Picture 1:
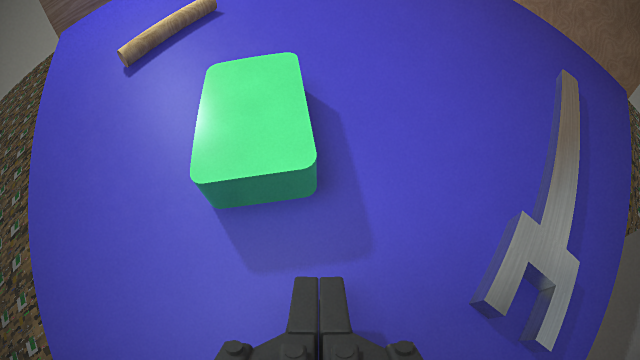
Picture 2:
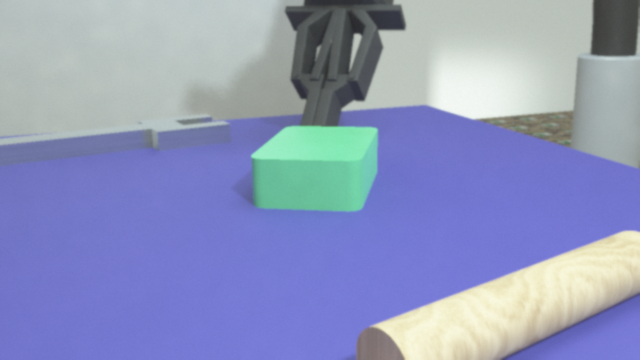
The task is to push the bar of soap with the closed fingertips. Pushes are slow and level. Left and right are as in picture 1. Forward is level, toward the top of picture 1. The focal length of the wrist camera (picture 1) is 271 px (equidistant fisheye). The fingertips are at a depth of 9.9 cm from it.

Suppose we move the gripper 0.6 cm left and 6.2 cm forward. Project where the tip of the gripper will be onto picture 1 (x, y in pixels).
[306, 169]

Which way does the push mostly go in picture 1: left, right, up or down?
up

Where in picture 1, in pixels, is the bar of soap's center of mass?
[254, 120]

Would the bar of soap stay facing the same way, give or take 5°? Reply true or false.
false
